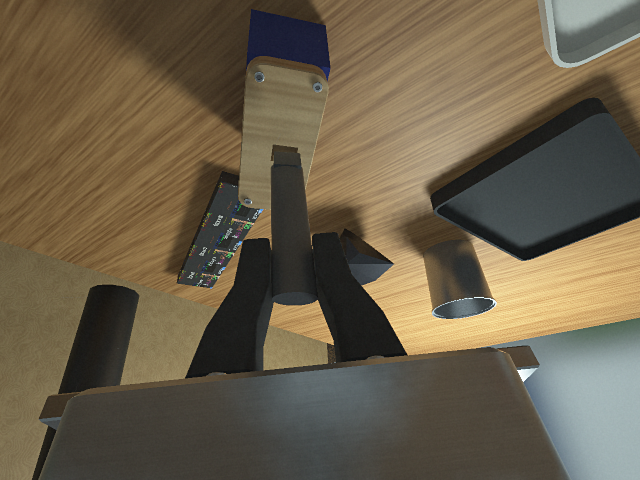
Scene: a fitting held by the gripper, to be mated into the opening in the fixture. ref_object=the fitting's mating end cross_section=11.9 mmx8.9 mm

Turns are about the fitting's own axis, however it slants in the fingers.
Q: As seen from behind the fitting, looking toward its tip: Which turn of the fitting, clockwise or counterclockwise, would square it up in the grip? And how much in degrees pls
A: counterclockwise, 9 degrees
